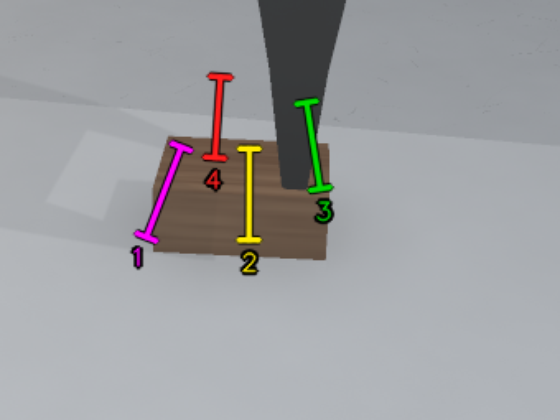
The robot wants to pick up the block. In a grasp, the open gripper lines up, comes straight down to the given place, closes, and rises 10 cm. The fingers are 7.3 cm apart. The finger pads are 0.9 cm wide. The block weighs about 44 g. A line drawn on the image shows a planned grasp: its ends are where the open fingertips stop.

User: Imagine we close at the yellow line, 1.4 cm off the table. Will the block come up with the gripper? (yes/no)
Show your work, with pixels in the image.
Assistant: Open fingertips: (249, 148) and (248, 240)
Way in: clear.
The fingers overlap it by 1.2 cm from their tips.
Width at the pads: 4.5 cm
Once gripped, the pads press on it head-on.
Weight: about 44 g
Center of mass: (243, 195), 0.2 cm horizontally from the middle of where it's gripped
The pads can hold that.
Answer: yes
